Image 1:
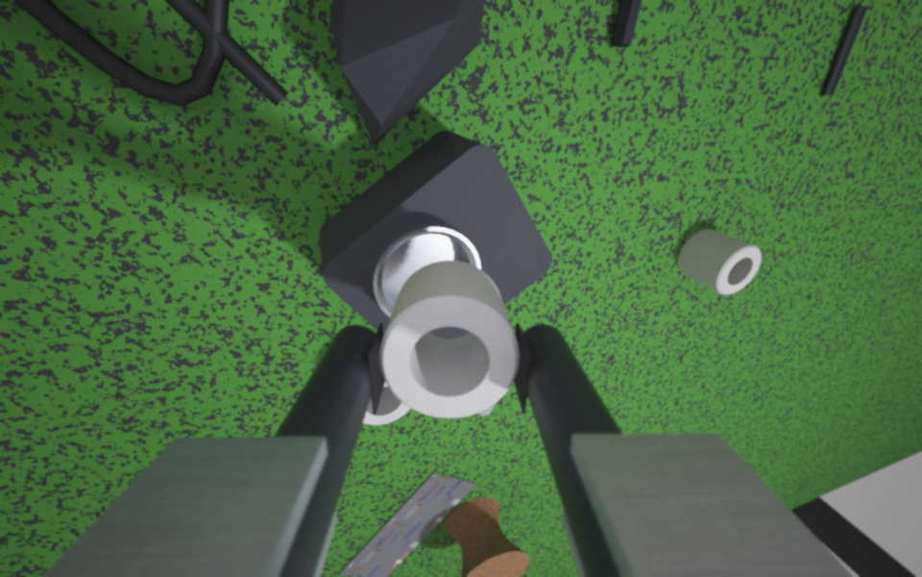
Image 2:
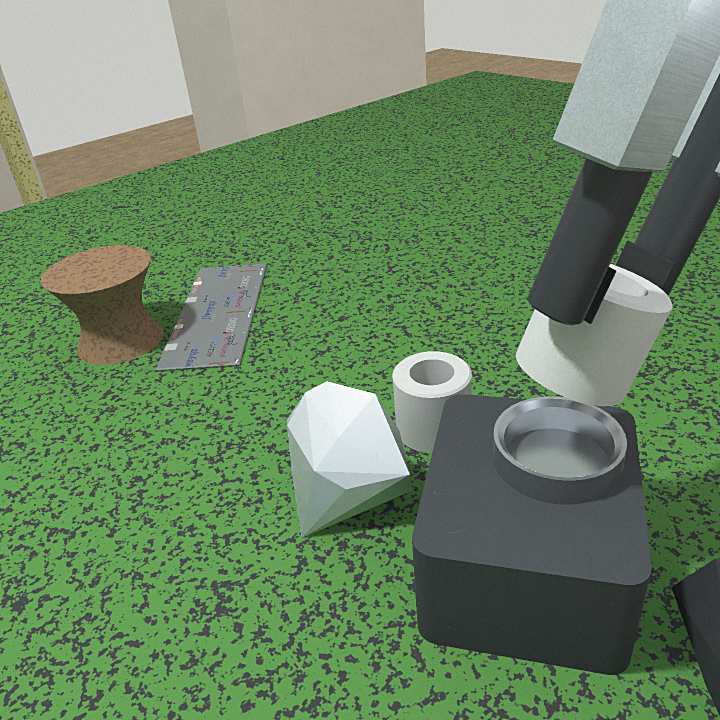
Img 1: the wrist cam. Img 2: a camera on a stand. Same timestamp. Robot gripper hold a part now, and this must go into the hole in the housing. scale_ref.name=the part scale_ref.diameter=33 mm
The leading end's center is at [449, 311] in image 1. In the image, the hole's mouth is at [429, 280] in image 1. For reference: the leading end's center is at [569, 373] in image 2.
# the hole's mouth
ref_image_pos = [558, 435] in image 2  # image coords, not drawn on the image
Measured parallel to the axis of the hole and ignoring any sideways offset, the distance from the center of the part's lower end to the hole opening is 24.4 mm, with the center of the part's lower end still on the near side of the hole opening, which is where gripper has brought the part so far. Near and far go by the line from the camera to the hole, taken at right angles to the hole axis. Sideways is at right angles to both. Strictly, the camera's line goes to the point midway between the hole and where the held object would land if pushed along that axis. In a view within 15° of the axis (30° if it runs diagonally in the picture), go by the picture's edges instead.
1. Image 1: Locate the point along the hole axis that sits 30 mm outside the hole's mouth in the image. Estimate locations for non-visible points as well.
[456, 325]

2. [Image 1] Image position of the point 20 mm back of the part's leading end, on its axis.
[449, 342]

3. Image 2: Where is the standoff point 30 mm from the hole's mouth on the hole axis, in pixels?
[566, 356]

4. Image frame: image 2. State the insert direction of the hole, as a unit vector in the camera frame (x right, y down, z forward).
[0.09, 0.83, 0.56]

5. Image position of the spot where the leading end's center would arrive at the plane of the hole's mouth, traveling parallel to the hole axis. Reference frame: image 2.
[563, 436]

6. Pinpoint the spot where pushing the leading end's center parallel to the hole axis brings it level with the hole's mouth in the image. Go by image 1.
[428, 277]

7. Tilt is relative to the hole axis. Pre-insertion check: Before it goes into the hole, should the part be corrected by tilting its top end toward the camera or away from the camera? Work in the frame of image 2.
Its top end should be tilted 10.7° toward the camera.

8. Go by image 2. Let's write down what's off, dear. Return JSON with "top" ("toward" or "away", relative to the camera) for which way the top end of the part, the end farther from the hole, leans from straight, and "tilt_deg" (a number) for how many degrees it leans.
{"top": "away", "tilt_deg": 10.7}

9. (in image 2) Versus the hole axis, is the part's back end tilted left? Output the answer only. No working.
No

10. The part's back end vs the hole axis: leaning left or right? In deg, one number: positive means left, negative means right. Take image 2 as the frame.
-17.3

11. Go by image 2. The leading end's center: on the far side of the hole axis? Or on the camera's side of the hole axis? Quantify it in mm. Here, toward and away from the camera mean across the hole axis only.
0 mm

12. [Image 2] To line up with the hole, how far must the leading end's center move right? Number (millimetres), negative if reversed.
-1

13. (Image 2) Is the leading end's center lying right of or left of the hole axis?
Right

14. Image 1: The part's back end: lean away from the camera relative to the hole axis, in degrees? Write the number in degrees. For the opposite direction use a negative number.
-16.5

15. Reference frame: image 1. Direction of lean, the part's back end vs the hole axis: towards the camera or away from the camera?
Towards
